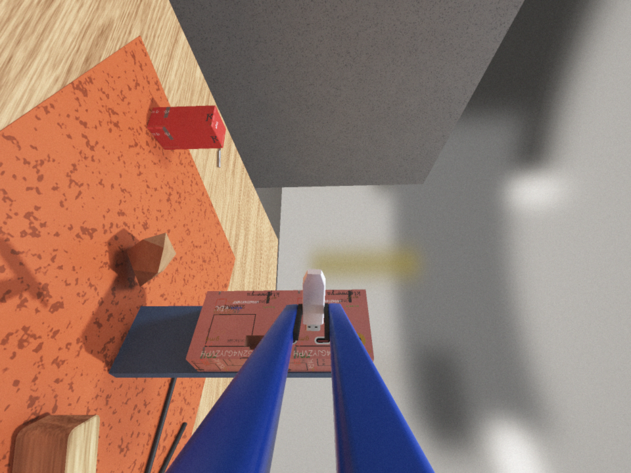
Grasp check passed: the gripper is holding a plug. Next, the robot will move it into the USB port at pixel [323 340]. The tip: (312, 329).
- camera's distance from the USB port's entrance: 19.2 cm
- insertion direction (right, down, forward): [0.04, 0.68, 0.73]
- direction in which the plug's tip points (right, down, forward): [-0.03, 0.85, 0.52]
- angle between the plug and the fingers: 69°
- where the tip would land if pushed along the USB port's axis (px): (315, 351)

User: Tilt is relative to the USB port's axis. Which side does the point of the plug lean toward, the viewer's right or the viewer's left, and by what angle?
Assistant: The viewer's left, 5°

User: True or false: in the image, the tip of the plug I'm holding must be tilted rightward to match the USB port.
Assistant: True

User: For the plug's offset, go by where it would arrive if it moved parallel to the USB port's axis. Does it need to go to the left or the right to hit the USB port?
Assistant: right

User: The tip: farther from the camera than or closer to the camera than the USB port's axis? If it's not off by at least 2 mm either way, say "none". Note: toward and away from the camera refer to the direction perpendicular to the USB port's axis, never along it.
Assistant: closer

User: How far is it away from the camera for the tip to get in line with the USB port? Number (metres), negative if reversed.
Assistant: +0.0065

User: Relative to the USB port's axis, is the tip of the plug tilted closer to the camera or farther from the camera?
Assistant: closer
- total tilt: 16°
